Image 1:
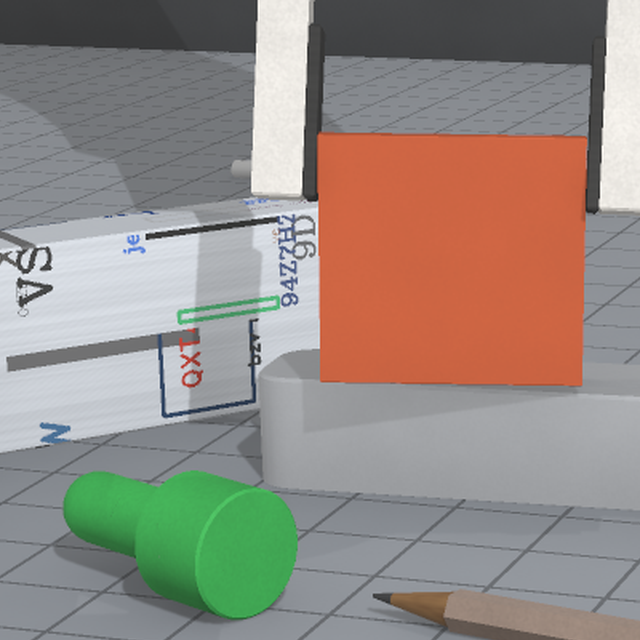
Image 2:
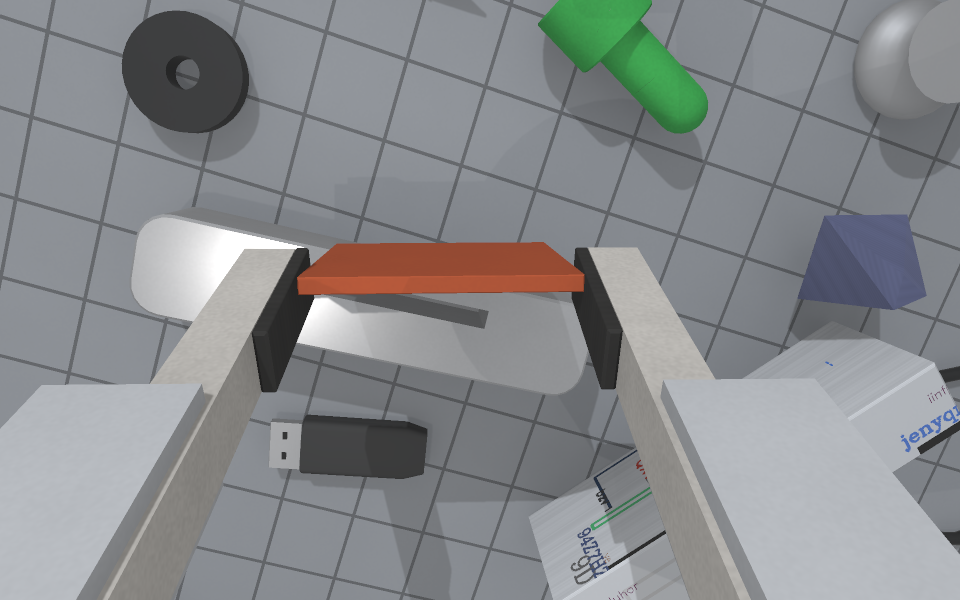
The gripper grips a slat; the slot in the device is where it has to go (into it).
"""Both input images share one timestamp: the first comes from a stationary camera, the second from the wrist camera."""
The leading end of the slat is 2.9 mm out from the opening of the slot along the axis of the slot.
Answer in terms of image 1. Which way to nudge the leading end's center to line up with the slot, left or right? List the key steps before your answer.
Leading end at [451, 382], slot at [524, 379]
Gap along the axis ≈ 2.9 mm
Pushed straight in, it lands at [451, 396]
Its miss has a component of 72.8 px left
Scale that way ≈ 5.1 px/mm
Offset = 72.8 / 5.1 = 14.3 mm
Answer: right
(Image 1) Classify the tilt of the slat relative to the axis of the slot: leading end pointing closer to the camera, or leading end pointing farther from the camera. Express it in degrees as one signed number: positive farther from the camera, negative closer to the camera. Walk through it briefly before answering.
If it were straight, the slat would be seen about 75° from end-on
It's seen about 75° from end-on
Its back end leans 75 - 75 = 0°
Answer: 0
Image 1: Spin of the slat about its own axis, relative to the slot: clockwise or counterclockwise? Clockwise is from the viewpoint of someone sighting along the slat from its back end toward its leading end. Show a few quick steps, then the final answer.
Across its leading end, its midline runs from [321, 380] to [582, 384]
Matched to the slot, that would run from [327, 372] to [578, 392]
So it's rolled about 13° counterclockwise
Answer: counterclockwise
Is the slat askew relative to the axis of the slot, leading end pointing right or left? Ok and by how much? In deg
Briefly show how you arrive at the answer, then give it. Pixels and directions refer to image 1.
Leading end at [451, 382]
30 mm back along its center line: [452, 229]
If it were straight, that would be at [448, 229]
The difference has a component of 3.8 px right
At about 5.26 px/mm, that's 3.8 / 5.26 = 0.7 mm
Its back end leans asin(0.7 / 30) = 1° that way, so its leading end points left
Answer: 1° left
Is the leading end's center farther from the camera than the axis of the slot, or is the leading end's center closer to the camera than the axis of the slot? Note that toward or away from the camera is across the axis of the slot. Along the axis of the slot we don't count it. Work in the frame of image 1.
closer
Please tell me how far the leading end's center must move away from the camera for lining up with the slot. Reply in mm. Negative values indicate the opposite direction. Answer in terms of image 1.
12.4
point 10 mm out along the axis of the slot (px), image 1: [523, 330]
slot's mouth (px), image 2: [386, 298]
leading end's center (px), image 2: [441, 249]
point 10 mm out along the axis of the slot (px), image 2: [384, 307]
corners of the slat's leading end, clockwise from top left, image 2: [336, 243], [543, 242], [543, 254], [337, 256]
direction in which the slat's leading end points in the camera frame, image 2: [-0.06, -0.20, 0.98]
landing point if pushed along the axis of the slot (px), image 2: [440, 247]
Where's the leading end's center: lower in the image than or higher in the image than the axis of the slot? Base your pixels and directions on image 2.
higher
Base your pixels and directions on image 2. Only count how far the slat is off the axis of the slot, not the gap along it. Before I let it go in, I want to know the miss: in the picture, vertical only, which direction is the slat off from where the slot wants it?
Up
